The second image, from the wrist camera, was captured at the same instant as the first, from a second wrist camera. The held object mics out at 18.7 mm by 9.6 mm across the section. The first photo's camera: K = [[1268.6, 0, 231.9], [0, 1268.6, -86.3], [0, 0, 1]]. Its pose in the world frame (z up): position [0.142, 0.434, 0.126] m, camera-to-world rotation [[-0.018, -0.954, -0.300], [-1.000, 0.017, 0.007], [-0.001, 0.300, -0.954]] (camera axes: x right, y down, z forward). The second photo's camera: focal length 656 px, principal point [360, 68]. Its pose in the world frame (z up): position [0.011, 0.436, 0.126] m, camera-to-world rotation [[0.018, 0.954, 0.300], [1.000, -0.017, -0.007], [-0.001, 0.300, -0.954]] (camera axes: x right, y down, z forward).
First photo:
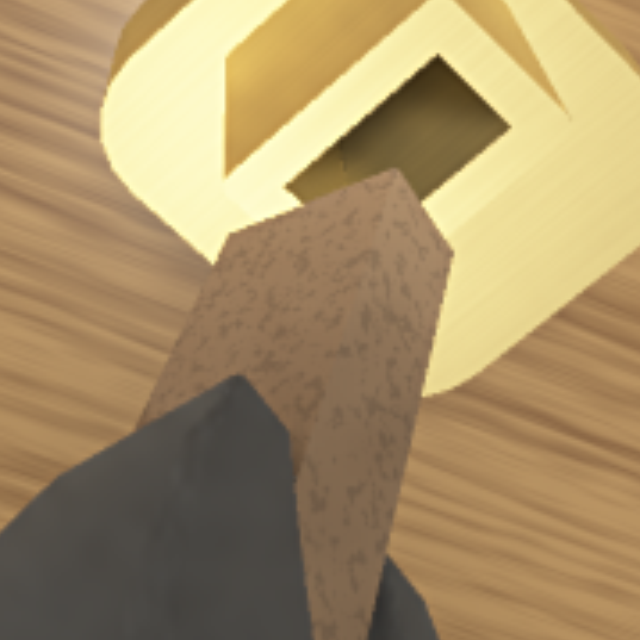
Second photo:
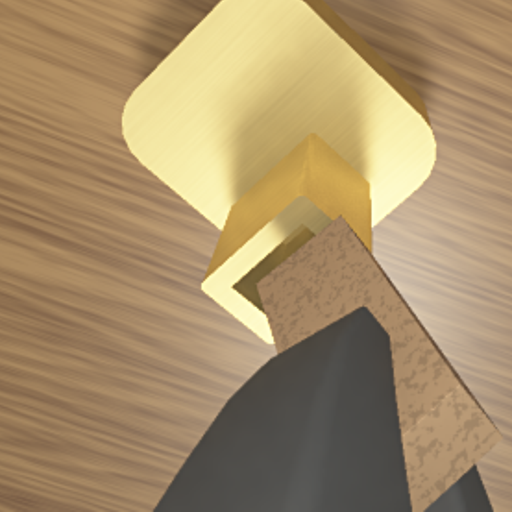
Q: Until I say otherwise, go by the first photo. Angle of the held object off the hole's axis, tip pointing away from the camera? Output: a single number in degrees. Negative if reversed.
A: -4

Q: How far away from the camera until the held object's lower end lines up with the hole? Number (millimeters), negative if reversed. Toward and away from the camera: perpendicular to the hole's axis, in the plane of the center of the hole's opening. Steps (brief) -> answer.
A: The first photo: tip at [338, 241], hole at [396, 157]
The second photo: tip at [314, 267], hole at [286, 272]
Let g be the gap along the axis, d the offset away from the first photo's camera, and s the offset to the right in the first photo
s ≈ -6.8 mm
In the first photo it looks 6.1 mm out along the axis: 0.49 g + 0.87 d + 0.05 s = 6.1
In the second photo it looks -1.7 mm out along the axis: 0.58 g - 0.75 d + 0.31 s = -1.7
Solving: g = 5.9 mm, d = 4.1 mm
=> -4.1

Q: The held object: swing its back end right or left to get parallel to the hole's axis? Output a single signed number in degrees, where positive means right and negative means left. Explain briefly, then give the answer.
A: Tip at [338, 241]
20 mm back along its center line: [279, 405]
If it were straight, that would be at [358, 387]
The difference has a component of 82.4 px left
At about 13.14 px/mm, that's 82.4 / 13.14 = 6.3 mm
Its back end leans asin(6.3 / 20) = 18° that way, so its tip points right
=> 18

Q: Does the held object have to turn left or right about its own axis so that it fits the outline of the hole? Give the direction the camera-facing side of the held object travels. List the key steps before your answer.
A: Across its tip, its midline runs from [309, 201] to [366, 282]
Matched to the hole, that would run from [302, 204] to [373, 278]
So it's rolled about 10° right
=> Left

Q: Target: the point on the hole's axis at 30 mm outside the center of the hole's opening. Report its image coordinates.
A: [448, 360]

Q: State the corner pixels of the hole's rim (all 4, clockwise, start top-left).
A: [282, 186], [437, 52], [513, 127], [358, 256]

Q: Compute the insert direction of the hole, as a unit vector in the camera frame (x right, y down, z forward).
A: [0.00, -0.30, 0.95]

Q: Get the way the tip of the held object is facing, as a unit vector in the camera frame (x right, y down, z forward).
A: [0.30, -0.40, 0.87]

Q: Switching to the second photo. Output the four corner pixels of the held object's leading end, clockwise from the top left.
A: [256, 283], [340, 214], [370, 251], [288, 320]

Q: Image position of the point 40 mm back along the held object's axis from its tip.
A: [390, 417]

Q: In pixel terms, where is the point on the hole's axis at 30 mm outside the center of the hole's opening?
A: [263, 396]

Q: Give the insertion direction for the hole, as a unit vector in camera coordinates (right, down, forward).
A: [0.00, -0.30, 0.95]

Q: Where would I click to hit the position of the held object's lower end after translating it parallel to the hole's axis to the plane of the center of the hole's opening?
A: [316, 248]

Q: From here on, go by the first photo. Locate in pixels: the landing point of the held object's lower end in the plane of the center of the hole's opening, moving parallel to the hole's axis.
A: [333, 207]

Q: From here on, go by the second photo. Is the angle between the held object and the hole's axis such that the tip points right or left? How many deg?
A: Left, 16°

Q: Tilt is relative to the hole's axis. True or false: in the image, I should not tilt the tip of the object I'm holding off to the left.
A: True
